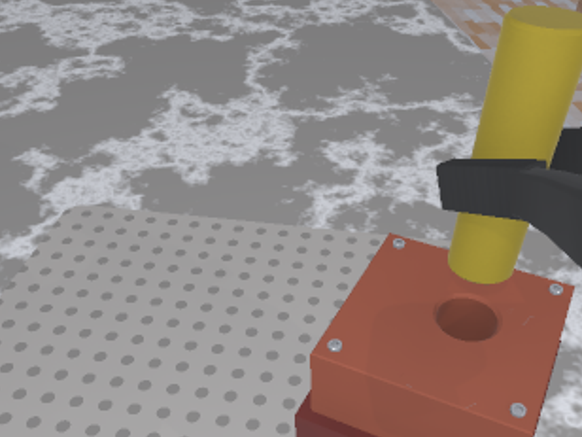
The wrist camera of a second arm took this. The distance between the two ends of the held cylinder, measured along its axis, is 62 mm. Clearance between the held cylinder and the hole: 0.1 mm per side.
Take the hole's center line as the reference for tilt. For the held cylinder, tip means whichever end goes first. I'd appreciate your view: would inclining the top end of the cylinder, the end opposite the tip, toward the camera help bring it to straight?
Yes
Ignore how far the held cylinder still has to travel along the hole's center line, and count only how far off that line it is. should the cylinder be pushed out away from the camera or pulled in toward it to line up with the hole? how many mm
pulled in toward the camera, 3.3 mm
